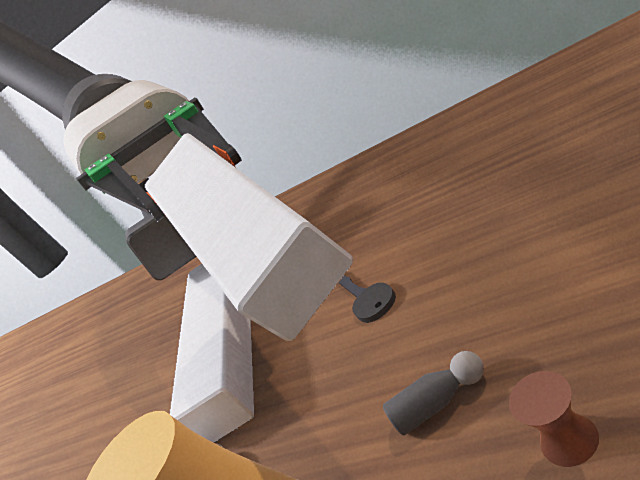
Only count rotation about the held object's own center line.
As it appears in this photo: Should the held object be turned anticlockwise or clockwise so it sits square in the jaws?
Clockwise
